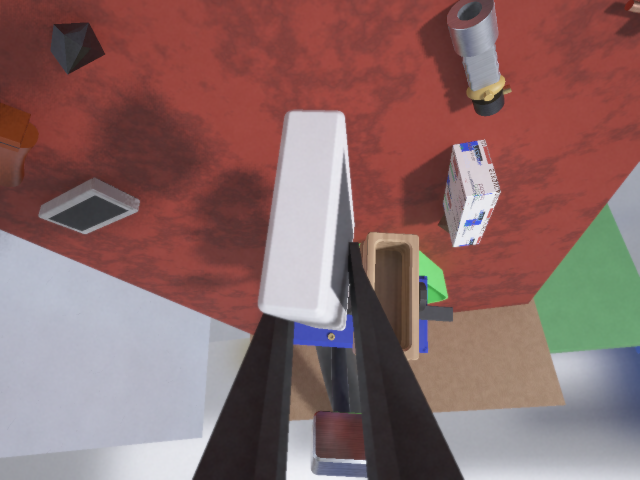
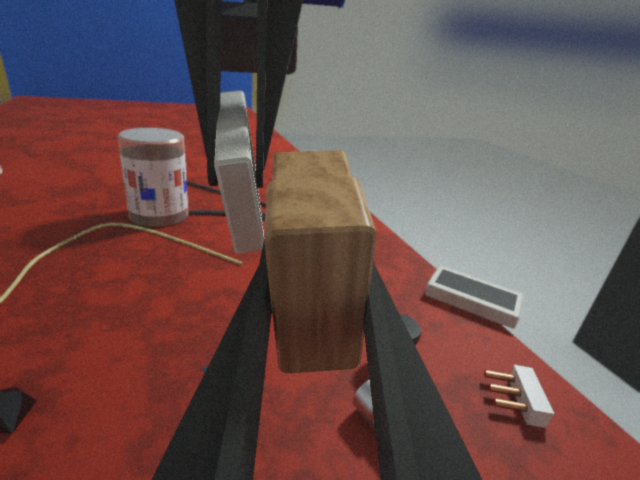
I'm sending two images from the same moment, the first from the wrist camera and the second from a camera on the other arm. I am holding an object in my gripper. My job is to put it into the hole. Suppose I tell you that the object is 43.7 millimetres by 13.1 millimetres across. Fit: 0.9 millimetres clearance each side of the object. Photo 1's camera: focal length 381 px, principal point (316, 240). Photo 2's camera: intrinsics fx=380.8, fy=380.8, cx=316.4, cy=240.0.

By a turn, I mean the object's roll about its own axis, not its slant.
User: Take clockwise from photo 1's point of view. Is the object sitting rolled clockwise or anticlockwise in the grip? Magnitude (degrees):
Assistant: clockwise, 7°

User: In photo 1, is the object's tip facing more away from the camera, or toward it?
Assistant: away

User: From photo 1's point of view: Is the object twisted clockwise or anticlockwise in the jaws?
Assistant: clockwise

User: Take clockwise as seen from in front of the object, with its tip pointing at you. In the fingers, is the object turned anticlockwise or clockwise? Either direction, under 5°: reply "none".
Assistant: anticlockwise
